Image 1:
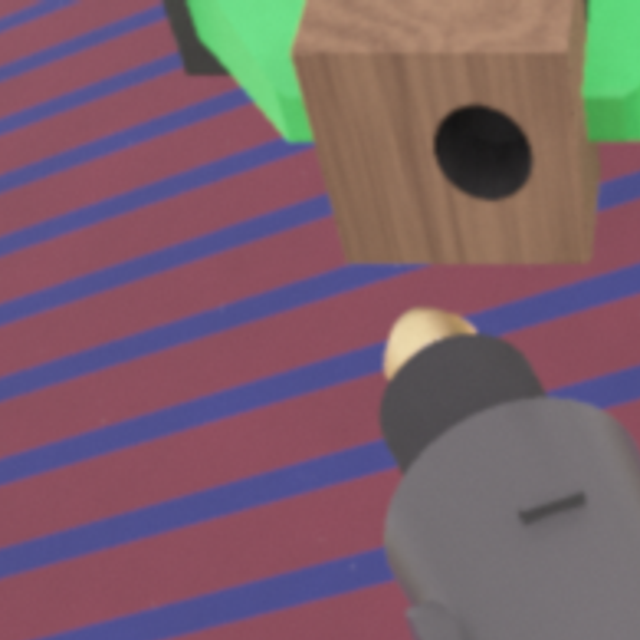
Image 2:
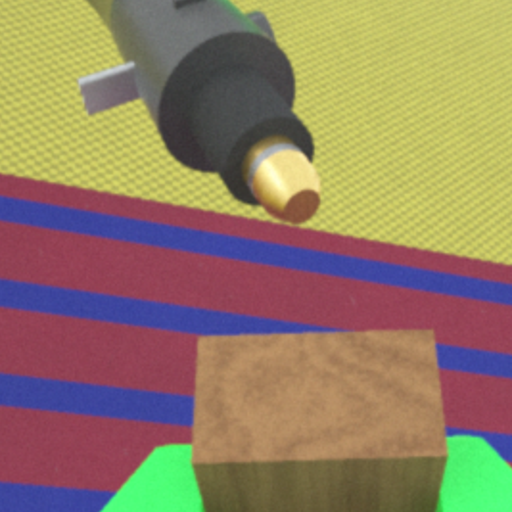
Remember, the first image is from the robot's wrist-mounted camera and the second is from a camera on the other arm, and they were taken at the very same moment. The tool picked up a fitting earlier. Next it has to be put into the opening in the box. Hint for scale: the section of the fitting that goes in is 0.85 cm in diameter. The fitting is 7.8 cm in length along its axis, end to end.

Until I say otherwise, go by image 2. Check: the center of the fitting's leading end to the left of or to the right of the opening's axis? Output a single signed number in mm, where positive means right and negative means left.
2.1

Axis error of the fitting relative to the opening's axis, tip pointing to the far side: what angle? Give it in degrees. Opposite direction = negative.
-1.7

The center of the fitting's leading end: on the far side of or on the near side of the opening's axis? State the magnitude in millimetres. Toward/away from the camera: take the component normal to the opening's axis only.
near side, 1.2 mm

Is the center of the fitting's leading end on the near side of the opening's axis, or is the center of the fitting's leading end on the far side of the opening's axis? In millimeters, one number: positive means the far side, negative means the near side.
-1.2

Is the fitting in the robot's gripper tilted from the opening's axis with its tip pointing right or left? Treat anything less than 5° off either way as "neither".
right
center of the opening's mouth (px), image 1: (483, 153)
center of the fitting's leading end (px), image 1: (422, 337)
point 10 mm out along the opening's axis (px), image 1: (472, 217)
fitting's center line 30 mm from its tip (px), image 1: (549, 572)
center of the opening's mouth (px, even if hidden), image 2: (287, 385)
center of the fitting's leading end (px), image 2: (301, 206)
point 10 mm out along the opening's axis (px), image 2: (287, 320)
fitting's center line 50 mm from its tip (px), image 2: (161, 14)
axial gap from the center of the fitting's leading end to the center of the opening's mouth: 28.4 mm
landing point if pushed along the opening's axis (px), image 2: (305, 379)
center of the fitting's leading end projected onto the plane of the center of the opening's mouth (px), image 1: (459, 142)
